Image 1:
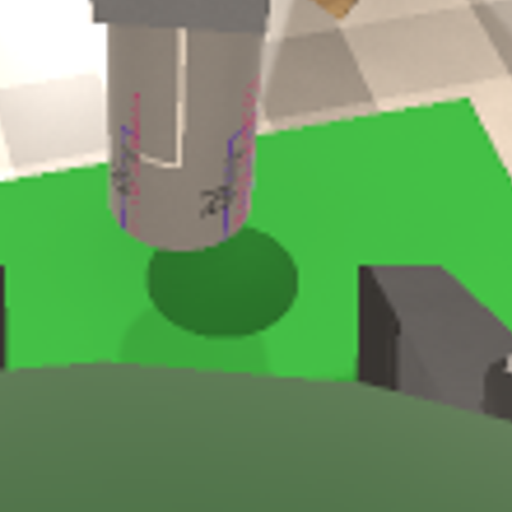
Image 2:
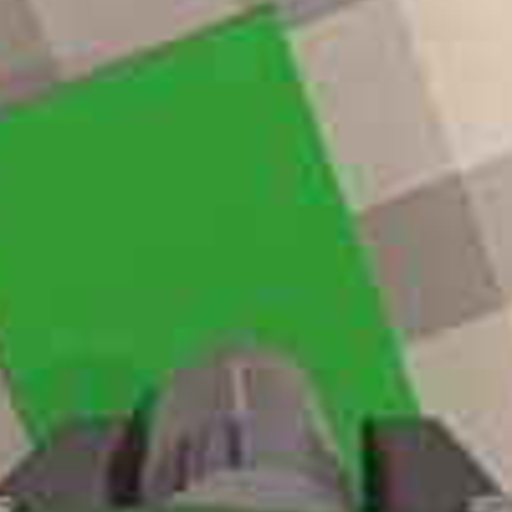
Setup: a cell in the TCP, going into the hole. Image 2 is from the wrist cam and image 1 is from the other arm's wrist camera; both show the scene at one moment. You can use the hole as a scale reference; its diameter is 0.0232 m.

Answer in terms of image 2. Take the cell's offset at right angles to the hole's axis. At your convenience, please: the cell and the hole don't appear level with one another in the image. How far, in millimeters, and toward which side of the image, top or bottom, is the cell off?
Toward the top, 7.0 mm

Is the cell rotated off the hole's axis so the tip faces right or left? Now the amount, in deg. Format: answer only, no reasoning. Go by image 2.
Left, 1.2 degrees
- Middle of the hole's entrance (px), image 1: (222, 278)
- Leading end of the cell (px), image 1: (180, 200)
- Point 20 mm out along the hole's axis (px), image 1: (226, 186)
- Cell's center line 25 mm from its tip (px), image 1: (184, 70)
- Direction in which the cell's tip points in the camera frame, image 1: [-0.03, 0.63, 0.78]
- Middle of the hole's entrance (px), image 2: (206, 456)
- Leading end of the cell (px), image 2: (237, 421)
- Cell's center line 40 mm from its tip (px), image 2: (245, 501)
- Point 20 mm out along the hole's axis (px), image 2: (203, 490)
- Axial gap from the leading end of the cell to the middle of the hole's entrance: 11.8 mm
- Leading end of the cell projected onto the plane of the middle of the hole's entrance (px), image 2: (237, 405)
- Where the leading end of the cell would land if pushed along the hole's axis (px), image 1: (179, 253)
